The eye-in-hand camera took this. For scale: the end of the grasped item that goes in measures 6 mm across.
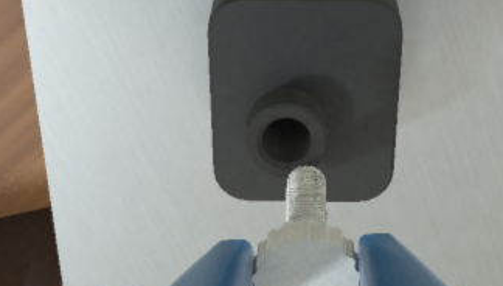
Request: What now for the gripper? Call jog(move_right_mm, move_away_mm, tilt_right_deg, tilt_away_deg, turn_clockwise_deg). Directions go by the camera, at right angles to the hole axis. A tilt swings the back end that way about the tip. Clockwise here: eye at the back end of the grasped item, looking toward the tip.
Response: jog(-3.0, -6.4, 0, 0, 0)
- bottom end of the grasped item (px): x=306, y=182
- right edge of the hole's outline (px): x=311, y=143
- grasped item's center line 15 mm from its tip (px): x=306, y=232
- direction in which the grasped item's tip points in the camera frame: [0.00, -0.58, 0.82]
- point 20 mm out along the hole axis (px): x=284, y=208
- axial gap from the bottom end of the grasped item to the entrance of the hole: 0.2 mm
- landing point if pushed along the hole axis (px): x=306, y=181
